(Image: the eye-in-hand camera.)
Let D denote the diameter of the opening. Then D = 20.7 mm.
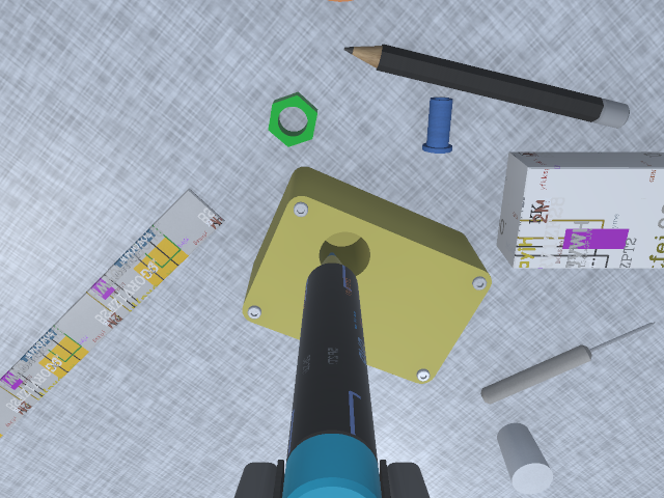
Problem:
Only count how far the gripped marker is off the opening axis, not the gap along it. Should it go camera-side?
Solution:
No.
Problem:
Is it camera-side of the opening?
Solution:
Yes.
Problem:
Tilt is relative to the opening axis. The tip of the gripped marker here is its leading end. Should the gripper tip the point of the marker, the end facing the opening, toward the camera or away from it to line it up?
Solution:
Toward the camera
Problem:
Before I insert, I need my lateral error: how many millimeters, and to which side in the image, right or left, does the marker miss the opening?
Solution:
5.0 mm, left
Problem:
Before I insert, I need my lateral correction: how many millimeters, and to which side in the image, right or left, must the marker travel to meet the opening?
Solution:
5.0 mm, right
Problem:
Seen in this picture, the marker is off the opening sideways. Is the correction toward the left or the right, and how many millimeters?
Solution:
Toward the right, 5.0 mm
